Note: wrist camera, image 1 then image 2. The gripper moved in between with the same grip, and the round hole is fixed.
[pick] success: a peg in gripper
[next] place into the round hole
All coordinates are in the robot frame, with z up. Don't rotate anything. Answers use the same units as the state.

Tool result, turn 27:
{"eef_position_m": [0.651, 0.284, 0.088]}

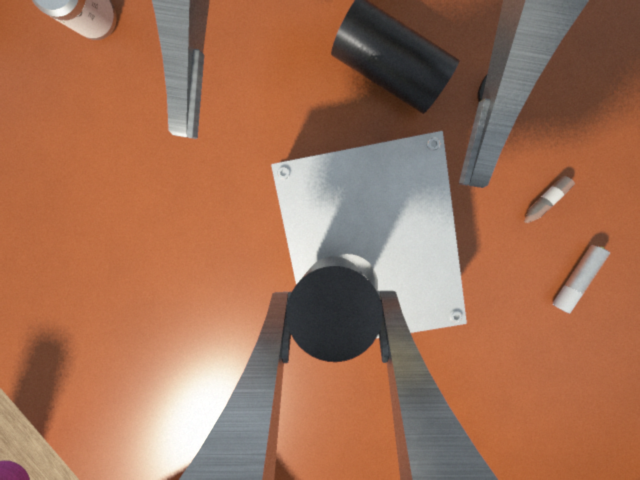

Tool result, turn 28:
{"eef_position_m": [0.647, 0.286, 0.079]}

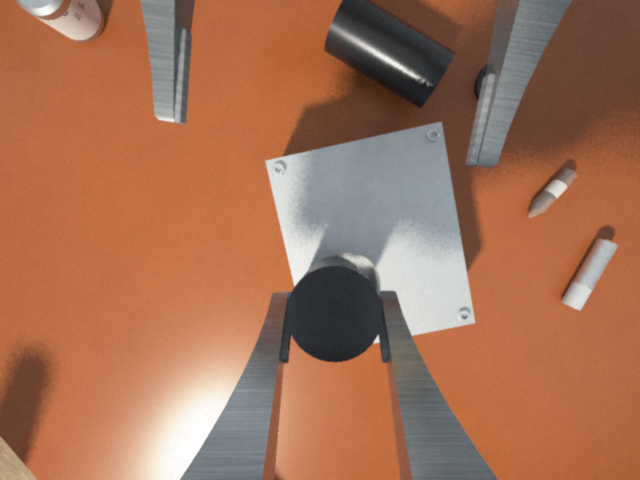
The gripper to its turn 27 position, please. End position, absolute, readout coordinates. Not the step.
[0.651, 0.284, 0.088]

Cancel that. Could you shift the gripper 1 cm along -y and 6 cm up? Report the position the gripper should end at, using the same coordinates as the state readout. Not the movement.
[0.647, 0.276, 0.139]
